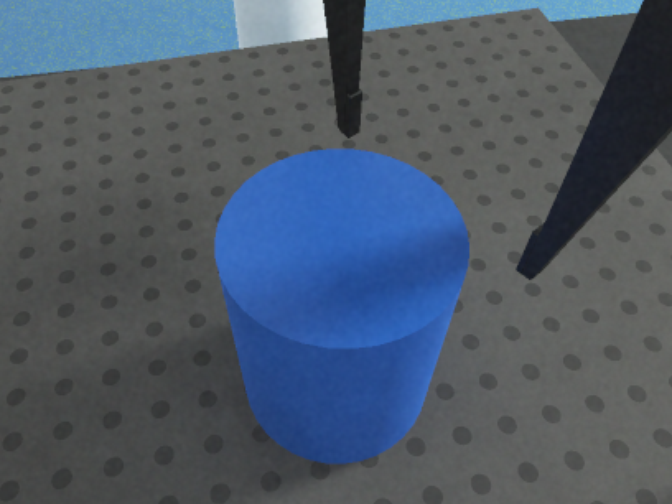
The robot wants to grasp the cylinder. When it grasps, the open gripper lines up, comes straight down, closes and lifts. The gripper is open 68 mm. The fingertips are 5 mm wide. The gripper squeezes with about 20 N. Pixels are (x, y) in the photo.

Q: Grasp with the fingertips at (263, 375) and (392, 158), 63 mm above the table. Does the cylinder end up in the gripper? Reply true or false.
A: true
